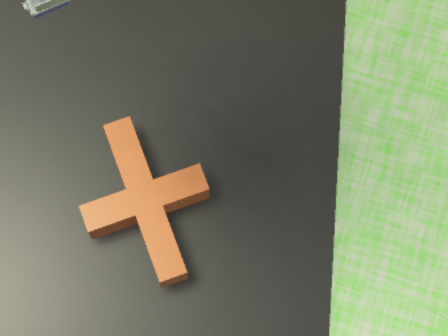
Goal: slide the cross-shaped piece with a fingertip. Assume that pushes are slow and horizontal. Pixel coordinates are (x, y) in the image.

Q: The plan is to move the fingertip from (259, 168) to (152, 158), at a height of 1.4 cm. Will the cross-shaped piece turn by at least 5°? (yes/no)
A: yes
